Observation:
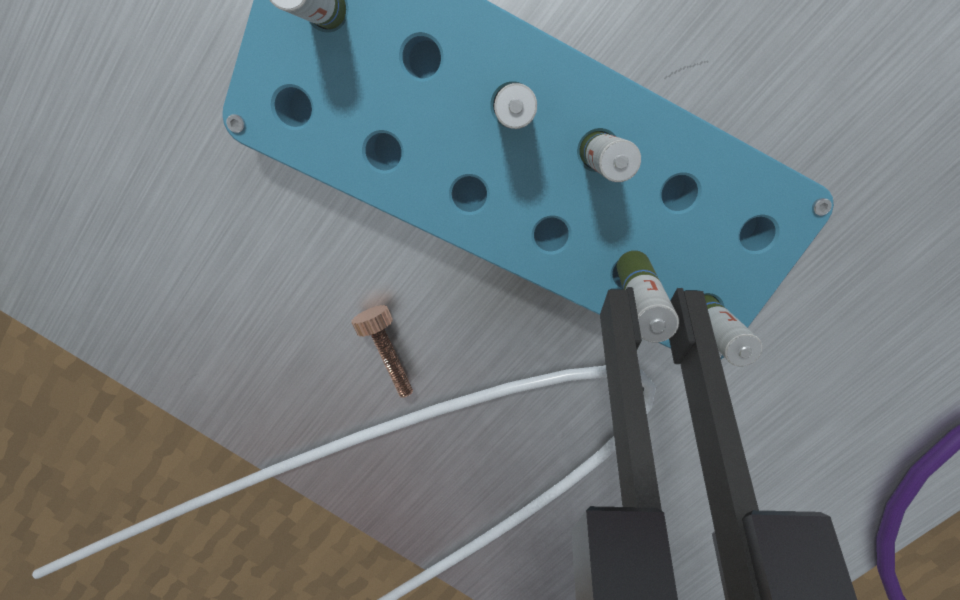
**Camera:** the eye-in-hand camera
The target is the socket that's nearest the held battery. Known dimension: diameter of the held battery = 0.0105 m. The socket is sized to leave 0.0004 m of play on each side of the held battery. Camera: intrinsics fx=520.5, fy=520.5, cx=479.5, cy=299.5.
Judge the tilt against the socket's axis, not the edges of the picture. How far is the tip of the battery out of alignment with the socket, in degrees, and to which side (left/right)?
6 degrees, right
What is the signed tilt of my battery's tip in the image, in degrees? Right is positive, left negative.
6°
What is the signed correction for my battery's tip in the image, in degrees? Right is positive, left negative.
-6°
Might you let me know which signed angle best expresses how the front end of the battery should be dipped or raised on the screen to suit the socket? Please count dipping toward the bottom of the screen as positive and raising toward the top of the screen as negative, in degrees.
+2°
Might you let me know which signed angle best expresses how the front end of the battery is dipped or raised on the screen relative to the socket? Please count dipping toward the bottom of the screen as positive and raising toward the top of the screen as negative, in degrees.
-2°
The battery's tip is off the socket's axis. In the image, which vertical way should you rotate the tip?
Down
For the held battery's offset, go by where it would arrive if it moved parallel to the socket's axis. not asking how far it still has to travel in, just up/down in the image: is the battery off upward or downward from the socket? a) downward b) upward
b
